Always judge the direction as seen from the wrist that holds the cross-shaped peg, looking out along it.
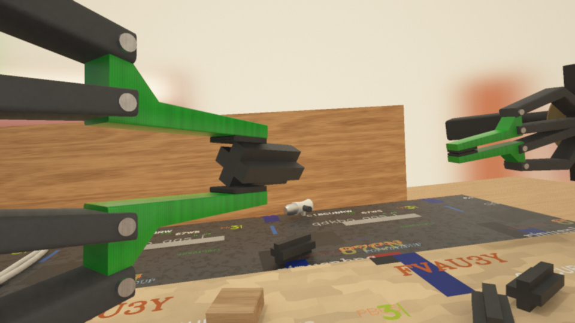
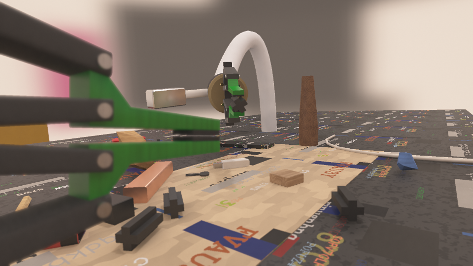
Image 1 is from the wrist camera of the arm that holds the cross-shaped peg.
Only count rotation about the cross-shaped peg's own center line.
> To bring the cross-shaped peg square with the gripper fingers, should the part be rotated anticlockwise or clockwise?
Anticlockwise
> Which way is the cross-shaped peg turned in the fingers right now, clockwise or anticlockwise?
Clockwise
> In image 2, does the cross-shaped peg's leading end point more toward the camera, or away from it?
Toward
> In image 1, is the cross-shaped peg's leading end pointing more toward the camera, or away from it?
Away
